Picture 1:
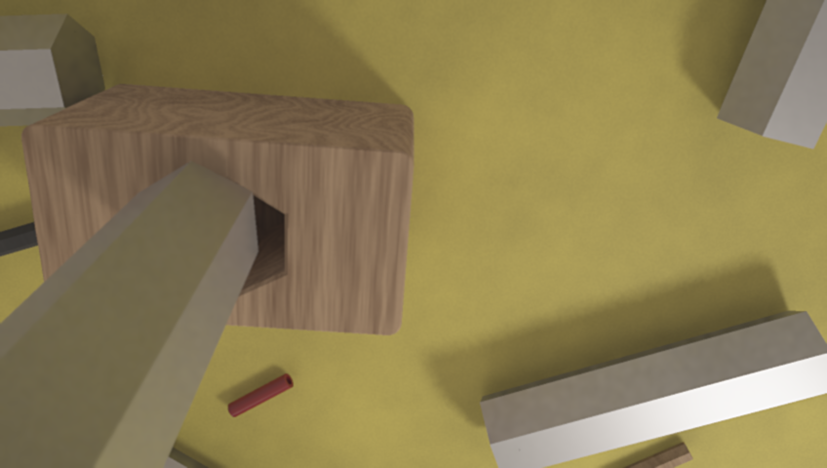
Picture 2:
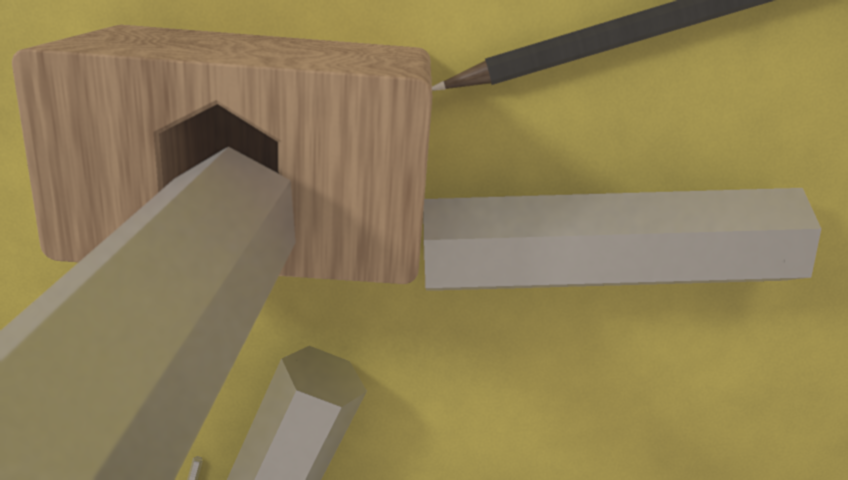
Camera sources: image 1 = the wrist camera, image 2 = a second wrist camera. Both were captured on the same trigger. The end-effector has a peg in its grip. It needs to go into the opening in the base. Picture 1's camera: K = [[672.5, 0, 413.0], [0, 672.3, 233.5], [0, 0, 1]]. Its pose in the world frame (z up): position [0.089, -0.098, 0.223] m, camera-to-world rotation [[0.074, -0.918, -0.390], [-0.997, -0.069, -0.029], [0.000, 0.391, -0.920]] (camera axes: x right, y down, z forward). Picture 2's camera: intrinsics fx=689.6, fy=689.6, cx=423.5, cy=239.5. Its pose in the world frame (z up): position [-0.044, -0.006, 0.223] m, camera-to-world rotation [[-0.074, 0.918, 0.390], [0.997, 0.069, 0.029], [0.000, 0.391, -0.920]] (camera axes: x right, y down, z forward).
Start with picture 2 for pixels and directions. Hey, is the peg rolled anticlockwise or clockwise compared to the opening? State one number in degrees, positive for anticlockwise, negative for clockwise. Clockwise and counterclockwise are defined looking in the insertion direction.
+4.3
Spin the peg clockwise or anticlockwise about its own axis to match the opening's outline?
Clockwise
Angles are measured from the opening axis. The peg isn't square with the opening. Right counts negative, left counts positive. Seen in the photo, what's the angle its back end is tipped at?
2.1°
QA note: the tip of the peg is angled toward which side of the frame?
Right
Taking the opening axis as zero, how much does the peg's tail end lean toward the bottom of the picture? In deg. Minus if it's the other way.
+0.7
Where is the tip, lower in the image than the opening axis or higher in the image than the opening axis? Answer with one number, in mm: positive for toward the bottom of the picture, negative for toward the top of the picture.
+8
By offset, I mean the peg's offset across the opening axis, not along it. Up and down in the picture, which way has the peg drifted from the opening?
Down
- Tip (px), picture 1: [199, 222]
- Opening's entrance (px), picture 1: [229, 240]
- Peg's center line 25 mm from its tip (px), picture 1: [170, 263]
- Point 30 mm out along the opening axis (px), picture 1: [196, 292]
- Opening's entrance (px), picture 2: [219, 171]
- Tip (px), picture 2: [235, 211]
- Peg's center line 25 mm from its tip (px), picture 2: [202, 253]
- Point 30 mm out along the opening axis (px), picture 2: [180, 214]
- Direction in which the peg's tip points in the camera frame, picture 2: [0.04, -0.40, 0.91]
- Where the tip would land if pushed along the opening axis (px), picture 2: [242, 201]
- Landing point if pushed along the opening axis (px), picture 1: [207, 212]
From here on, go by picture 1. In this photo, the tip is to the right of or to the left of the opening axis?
Left
